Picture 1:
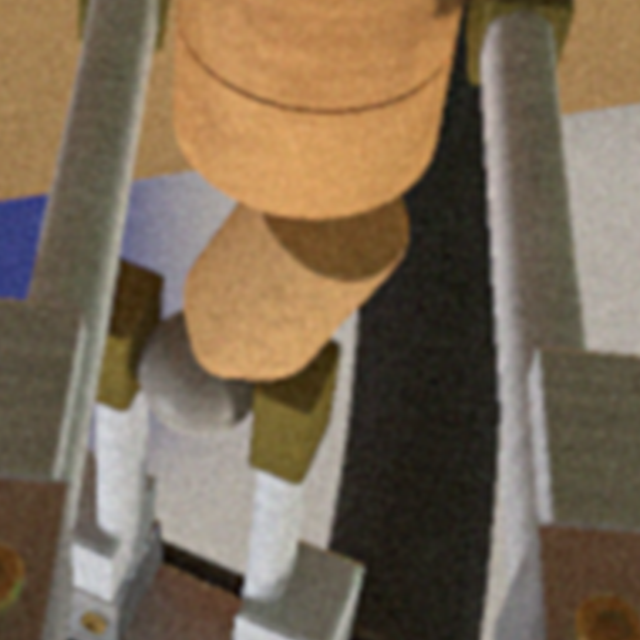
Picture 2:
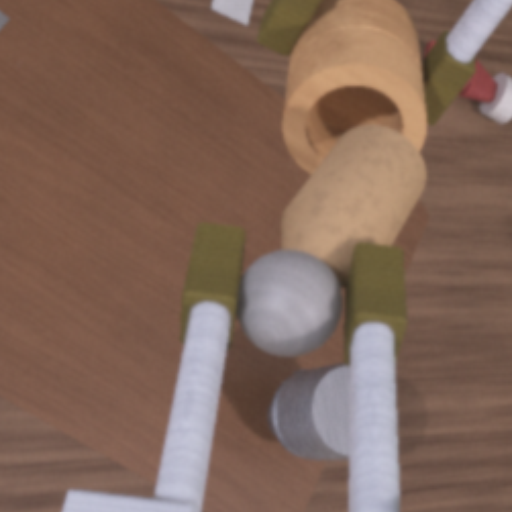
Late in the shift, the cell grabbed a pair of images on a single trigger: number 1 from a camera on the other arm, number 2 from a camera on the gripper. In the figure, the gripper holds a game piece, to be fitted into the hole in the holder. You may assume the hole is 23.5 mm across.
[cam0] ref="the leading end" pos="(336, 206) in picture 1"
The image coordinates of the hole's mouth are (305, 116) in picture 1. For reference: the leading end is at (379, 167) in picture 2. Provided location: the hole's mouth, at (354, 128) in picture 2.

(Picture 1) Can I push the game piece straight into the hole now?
Not yet. Tilt the game piece's back end 19.8° to the right and 5.4° nearer to the camera, pivoting on its leading end. Move the game piece 5.6 mm to the left and 1.5 mm further from the camera. Then guide it straight in.
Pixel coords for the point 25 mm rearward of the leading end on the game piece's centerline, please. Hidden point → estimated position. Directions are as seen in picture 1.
(265, 293)
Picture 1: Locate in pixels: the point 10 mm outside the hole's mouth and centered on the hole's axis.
(299, 168)
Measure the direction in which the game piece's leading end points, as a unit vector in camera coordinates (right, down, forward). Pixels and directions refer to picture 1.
[0.40, -0.63, -0.66]
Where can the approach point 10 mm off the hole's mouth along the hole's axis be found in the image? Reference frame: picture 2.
(353, 152)
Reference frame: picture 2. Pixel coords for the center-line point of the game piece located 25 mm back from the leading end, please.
(339, 227)
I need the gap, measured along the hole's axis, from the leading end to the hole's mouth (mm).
14.9
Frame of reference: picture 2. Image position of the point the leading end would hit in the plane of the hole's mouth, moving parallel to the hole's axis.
(378, 131)
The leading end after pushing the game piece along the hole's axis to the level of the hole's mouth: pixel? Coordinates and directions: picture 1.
(346, 130)
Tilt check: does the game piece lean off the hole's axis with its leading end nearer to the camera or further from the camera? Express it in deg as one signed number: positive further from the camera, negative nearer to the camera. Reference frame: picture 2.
4.3
